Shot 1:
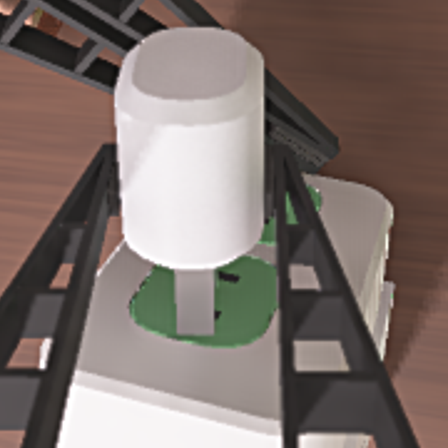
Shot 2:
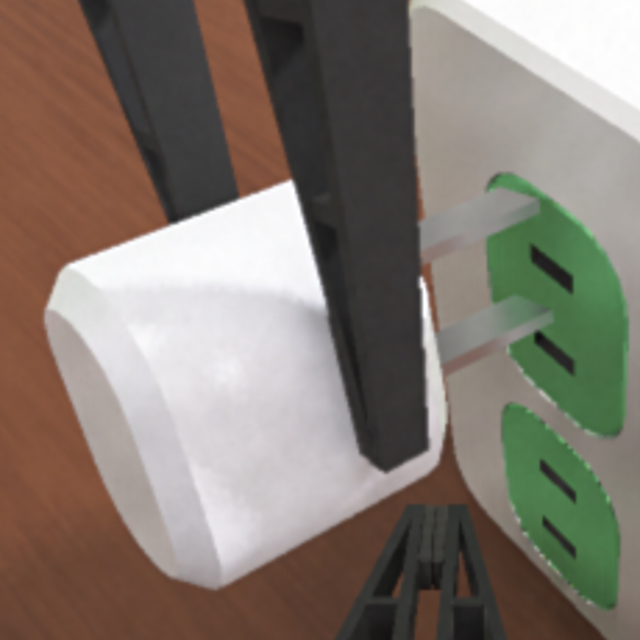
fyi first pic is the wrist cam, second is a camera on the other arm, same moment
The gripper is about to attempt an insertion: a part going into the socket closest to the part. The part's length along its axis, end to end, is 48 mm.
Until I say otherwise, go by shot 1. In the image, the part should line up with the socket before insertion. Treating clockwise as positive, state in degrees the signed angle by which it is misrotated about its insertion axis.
-15°

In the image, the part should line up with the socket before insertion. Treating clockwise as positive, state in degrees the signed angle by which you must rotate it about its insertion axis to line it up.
+15°

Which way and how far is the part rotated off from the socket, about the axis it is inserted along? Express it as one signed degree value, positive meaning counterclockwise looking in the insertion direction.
+15°

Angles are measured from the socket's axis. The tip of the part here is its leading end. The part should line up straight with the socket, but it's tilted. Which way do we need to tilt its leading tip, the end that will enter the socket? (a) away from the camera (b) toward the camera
b

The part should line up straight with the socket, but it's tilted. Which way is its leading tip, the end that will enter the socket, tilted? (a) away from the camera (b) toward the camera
a

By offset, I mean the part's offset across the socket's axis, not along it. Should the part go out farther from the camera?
Yes

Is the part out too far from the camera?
No

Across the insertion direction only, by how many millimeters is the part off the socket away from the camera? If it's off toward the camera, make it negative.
-9.2 mm

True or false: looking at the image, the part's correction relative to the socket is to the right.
True

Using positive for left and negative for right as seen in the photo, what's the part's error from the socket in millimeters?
+1.9 mm

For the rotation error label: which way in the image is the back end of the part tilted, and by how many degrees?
Left, 5°
